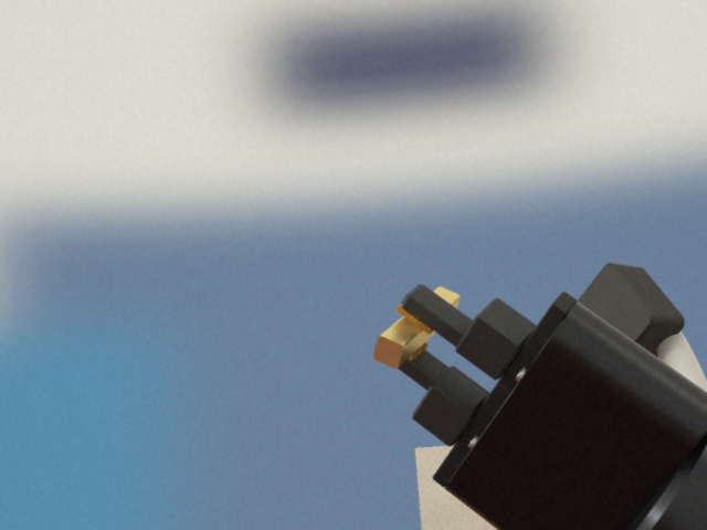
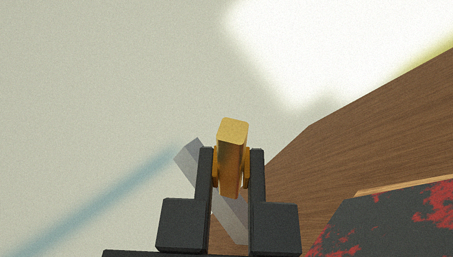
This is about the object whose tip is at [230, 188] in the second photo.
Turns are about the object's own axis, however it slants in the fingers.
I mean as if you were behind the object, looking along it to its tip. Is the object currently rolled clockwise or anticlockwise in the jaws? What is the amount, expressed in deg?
13.7 degrees clockwise

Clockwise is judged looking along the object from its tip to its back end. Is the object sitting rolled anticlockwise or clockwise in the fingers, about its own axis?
anticlockwise
